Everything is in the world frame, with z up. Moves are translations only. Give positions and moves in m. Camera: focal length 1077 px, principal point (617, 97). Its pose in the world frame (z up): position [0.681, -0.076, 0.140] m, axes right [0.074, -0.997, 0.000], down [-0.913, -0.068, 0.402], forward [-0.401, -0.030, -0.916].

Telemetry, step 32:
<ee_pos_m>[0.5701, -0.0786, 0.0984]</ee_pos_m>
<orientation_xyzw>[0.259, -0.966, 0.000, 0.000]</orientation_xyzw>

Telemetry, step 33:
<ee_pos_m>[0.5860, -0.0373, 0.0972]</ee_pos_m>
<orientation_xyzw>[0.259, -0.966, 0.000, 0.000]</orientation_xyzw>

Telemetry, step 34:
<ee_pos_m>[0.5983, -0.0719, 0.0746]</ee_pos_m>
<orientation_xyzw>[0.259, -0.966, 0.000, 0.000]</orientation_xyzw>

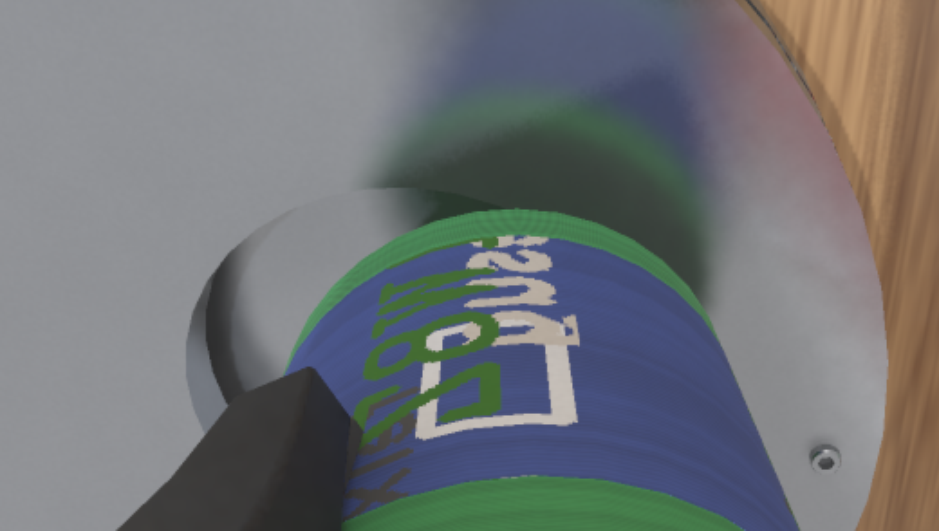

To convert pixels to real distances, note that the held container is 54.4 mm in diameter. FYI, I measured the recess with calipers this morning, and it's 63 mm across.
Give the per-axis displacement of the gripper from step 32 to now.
[0.0282, 0.0067, -0.0238]
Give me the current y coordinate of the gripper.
-0.0719
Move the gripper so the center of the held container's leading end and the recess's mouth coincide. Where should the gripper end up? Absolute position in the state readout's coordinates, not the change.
[0.5893, -0.0580, 0.0607]
